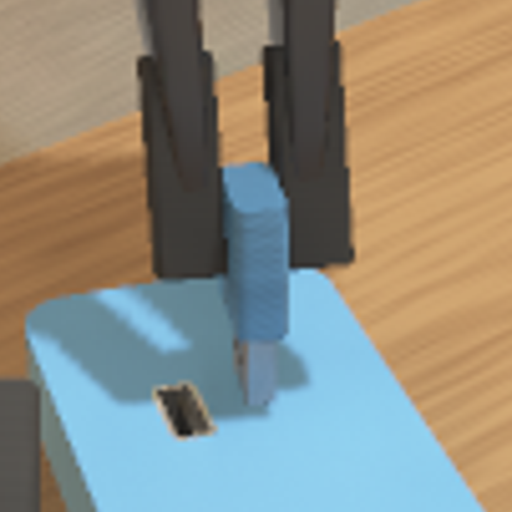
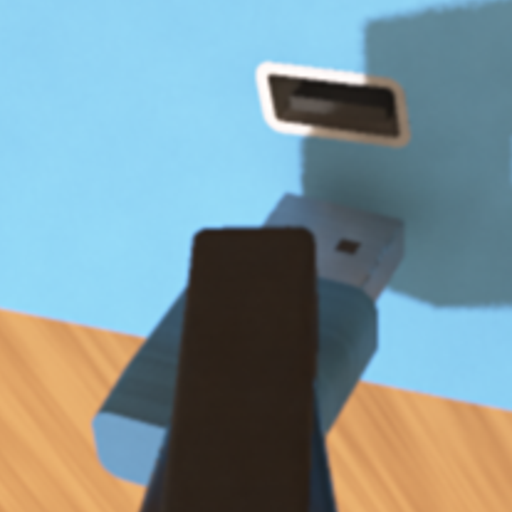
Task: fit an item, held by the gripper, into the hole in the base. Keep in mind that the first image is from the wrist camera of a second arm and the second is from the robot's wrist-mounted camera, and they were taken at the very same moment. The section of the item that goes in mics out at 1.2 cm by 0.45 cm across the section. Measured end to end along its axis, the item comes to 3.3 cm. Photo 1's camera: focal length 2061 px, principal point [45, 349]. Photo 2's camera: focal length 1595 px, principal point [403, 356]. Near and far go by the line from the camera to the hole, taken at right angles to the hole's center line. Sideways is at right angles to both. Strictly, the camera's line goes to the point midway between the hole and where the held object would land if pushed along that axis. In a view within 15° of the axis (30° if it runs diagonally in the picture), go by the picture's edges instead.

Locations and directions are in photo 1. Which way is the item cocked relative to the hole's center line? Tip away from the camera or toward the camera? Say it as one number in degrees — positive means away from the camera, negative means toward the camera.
-2

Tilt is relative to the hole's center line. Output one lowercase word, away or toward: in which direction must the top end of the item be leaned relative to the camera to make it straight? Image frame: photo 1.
toward

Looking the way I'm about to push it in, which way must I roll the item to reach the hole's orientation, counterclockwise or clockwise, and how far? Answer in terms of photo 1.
Counterclockwise, 7°.

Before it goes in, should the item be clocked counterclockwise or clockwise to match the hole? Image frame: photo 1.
counterclockwise

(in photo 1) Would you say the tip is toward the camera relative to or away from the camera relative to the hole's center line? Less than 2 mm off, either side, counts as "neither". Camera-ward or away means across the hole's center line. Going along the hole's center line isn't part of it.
away

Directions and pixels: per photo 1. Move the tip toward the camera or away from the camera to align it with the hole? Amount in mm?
toward, 3.6 mm
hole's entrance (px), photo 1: [183, 411]
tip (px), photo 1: [255, 385]
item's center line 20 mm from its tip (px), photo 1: [253, 268]
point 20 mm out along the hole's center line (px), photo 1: [181, 297]
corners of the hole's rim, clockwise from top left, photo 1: [155, 391], [188, 385], [212, 431], [178, 437]
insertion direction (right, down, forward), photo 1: [0.05, 0.84, 0.54]
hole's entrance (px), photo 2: [333, 105]
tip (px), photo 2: [345, 223]
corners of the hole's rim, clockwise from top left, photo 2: [265, 71], [394, 87], [401, 138], [275, 121]
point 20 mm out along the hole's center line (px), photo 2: [228, 233]
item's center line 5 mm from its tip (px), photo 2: [324, 255]
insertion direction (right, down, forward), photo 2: [0.40, -0.63, 0.67]
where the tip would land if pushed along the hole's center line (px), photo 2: [355, 209]
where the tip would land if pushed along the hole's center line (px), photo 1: [254, 397]

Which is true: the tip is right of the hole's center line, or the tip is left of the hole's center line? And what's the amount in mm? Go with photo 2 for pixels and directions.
right, 7.4 mm

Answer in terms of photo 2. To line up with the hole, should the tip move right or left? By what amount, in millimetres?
left, 7.4 mm

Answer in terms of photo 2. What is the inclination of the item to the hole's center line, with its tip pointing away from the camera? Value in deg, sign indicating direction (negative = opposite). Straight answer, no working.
1
